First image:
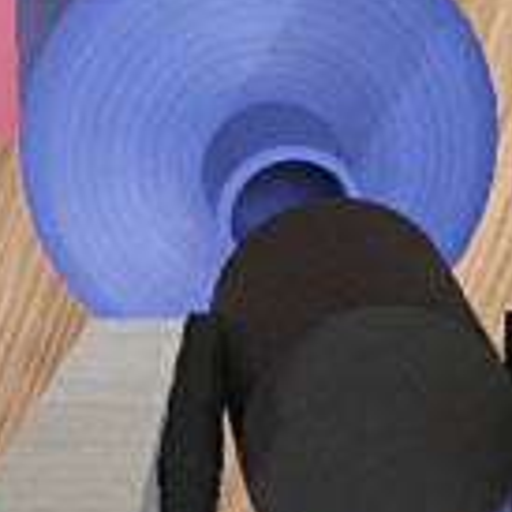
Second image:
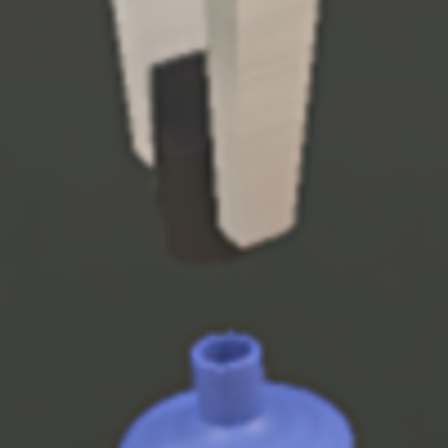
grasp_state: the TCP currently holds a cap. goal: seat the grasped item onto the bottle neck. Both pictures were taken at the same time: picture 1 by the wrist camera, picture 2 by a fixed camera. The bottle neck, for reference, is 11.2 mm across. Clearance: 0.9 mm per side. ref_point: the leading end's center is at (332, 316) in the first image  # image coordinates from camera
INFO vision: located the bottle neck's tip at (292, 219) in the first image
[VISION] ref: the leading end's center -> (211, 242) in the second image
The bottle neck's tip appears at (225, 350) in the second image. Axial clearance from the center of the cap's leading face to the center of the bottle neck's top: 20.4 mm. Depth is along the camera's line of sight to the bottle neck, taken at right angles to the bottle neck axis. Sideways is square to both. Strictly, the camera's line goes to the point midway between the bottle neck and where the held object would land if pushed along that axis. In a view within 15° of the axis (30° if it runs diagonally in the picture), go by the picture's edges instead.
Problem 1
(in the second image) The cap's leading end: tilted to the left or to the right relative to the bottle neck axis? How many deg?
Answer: 0°
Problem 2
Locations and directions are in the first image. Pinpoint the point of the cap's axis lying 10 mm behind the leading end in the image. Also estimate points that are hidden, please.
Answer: (357, 377)
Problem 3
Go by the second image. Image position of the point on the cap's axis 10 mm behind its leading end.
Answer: (205, 187)
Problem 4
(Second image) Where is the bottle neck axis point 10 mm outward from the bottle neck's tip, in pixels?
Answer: (220, 297)
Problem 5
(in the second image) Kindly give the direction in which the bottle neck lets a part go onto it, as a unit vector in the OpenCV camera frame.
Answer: [0.10, 0.92, 0.38]
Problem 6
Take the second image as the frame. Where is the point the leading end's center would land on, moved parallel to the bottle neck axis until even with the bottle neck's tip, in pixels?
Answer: (222, 351)
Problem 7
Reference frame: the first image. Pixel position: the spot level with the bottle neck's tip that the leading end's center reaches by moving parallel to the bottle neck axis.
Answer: (291, 212)
